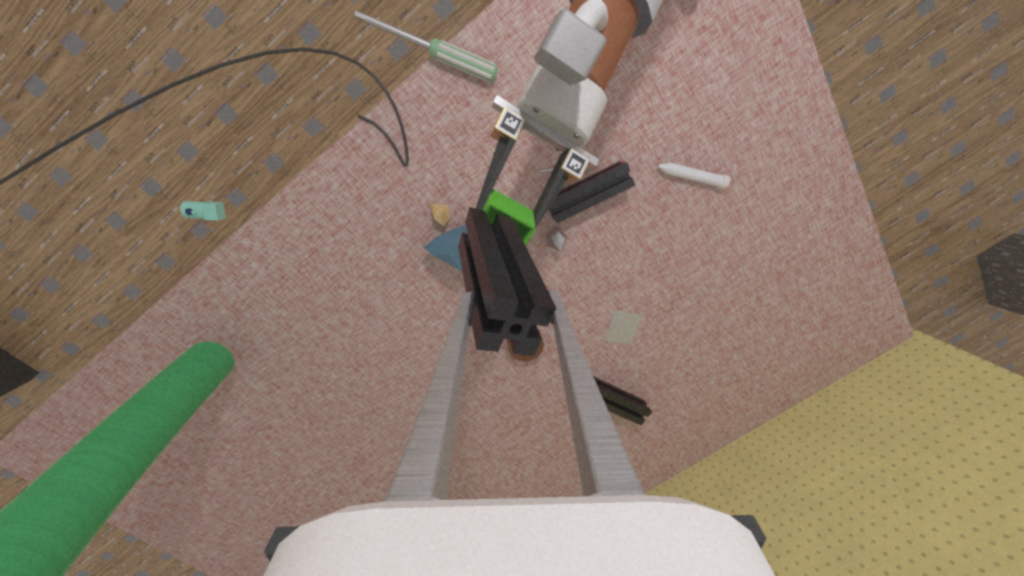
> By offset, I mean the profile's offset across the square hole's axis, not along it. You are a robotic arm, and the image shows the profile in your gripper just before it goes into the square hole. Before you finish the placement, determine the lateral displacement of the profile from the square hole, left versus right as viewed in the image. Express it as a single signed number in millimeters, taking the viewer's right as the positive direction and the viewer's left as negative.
-11 mm
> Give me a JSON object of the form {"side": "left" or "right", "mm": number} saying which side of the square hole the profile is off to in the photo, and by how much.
{"side": "left", "mm": 11}
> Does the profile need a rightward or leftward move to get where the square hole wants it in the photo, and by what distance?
Rightward, 11 mm
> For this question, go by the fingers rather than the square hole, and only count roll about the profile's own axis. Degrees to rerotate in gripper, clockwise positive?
-20°
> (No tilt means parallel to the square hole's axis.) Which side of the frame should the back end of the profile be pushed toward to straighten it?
Left
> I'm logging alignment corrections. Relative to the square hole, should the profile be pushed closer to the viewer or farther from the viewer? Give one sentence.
It should be pushed farther from the viewer.
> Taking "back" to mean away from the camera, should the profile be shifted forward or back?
back
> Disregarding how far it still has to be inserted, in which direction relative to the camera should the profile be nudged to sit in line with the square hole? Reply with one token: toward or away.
away
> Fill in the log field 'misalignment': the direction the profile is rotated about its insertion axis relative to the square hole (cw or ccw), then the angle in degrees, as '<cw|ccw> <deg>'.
ccw 11
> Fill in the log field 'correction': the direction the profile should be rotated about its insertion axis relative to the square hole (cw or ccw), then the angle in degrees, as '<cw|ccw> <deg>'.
cw 11
